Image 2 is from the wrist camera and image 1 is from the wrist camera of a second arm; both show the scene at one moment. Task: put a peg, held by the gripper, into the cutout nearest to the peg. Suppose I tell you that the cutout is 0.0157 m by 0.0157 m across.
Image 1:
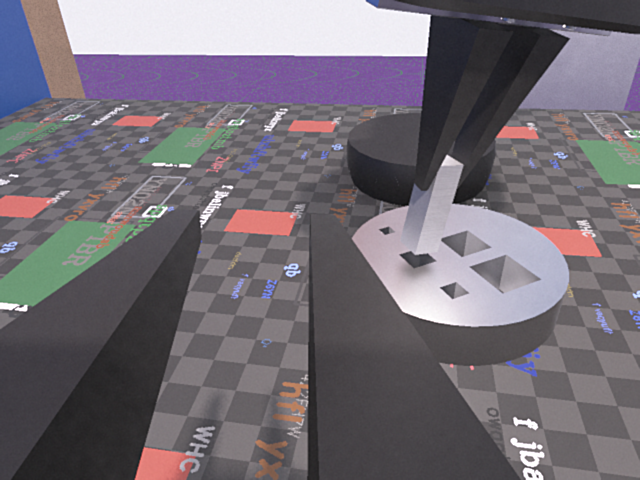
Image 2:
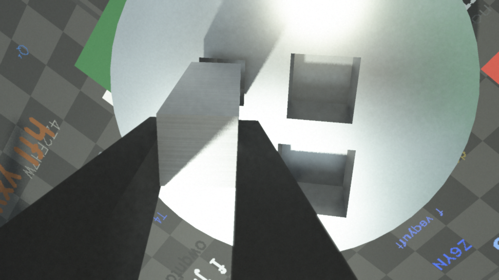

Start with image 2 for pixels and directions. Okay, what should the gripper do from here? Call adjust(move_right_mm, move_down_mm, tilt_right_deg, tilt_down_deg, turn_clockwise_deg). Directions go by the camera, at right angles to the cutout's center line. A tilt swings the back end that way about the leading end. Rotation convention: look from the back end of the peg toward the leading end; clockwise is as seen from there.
adjust(0.0, 0.1, -10, -1, 0)

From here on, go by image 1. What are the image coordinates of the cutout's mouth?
[417, 257]

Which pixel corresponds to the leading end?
[418, 246]

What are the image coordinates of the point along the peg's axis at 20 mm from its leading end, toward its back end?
[427, 215]

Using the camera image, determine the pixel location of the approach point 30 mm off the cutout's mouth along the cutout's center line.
[421, 212]

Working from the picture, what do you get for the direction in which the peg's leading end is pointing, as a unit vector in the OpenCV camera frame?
[-0.14, 0.86, 0.49]

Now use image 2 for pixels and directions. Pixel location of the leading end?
[216, 86]

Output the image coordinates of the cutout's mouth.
[221, 82]

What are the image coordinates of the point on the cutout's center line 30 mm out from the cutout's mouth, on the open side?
[195, 105]

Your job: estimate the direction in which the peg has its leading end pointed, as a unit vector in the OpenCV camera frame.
[-0.02, -0.37, 0.93]

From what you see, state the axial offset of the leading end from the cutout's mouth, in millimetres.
7.9

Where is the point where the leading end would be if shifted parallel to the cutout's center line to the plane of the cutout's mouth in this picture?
[221, 81]

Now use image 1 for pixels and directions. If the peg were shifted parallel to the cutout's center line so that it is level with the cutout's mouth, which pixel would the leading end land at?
[417, 257]
